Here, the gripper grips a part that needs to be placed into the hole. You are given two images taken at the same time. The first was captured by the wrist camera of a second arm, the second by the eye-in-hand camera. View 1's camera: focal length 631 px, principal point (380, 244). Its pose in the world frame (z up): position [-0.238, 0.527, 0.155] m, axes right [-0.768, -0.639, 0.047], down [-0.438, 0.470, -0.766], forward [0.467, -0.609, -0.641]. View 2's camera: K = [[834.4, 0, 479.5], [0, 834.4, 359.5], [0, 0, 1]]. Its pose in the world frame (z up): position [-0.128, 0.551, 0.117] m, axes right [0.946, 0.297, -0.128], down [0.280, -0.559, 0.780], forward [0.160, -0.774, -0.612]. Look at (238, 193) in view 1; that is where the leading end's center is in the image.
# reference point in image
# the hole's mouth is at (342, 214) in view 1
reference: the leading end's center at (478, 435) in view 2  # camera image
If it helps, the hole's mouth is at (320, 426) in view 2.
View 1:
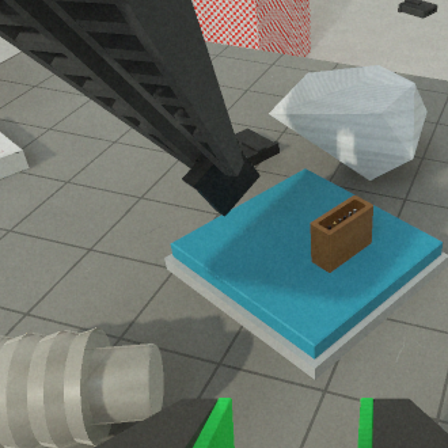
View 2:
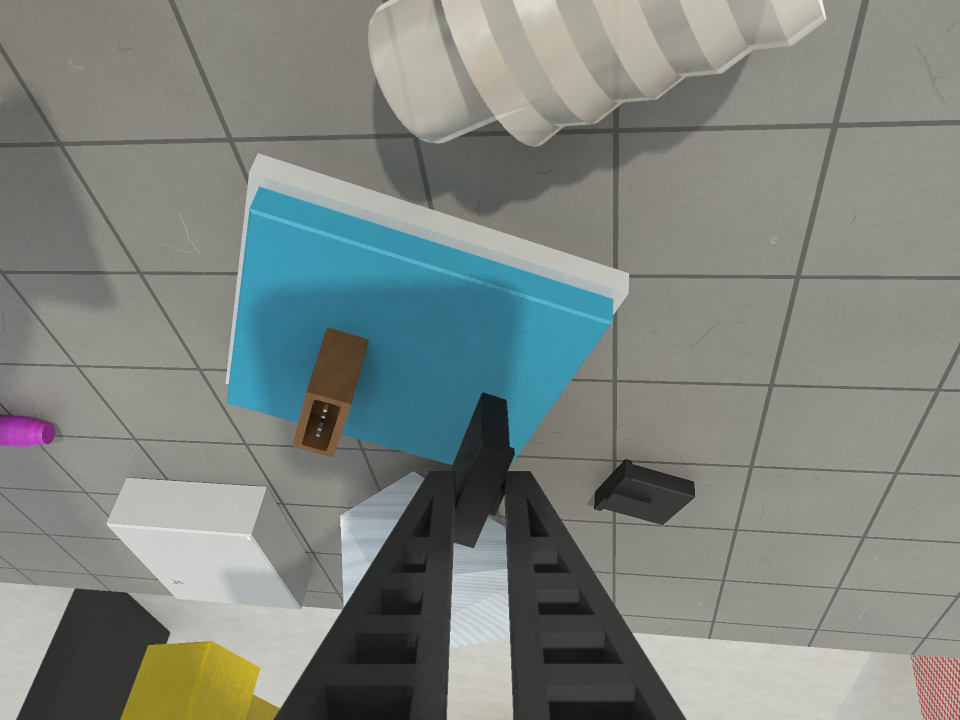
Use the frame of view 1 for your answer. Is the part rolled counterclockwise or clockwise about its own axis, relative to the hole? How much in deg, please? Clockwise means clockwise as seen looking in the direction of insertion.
clockwise, 1°
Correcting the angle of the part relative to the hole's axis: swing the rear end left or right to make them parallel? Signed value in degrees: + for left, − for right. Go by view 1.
-19
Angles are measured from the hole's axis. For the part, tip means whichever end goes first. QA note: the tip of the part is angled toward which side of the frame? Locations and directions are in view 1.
Right
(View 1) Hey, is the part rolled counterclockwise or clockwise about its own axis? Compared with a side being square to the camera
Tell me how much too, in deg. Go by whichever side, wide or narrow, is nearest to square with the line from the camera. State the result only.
counterclockwise, 13°
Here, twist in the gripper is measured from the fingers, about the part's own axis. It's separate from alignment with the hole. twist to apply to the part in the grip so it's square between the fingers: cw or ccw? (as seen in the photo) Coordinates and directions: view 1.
ccw
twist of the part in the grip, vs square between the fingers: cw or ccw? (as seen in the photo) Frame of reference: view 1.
cw
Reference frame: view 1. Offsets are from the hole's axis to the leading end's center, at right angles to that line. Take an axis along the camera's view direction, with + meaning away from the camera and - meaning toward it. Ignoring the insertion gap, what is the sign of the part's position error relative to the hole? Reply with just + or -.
+
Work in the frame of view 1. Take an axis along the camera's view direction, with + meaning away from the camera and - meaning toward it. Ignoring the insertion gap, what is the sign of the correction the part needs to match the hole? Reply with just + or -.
-
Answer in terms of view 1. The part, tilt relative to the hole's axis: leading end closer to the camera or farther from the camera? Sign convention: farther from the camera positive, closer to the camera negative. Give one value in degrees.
21
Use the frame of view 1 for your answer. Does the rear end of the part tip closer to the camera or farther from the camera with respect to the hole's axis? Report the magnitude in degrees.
closer, 21°
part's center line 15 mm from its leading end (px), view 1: (217, 168)
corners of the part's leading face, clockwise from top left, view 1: (251, 169), (261, 175), (225, 217), (215, 210)
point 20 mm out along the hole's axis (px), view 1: (343, 162)
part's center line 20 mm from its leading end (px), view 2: (478, 497)
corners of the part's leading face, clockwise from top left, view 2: (482, 391), (507, 399), (474, 478), (449, 471)
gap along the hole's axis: 4.8 mm
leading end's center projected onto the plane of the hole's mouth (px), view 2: (481, 414)
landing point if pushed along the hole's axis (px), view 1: (239, 204)
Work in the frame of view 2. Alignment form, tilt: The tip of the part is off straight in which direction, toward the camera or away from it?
The tip is off straight by 28° away from the camera.
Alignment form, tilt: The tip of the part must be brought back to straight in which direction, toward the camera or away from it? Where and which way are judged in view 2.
The tip must be brought back 28° toward the camera.
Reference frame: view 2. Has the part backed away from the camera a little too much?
No
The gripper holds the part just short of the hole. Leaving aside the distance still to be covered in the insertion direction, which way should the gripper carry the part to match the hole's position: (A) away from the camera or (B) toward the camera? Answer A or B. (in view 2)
A
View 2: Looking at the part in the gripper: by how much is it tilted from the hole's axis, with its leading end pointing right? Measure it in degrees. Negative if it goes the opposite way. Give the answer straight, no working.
-1
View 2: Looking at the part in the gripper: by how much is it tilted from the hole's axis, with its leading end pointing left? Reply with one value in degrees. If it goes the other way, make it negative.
1
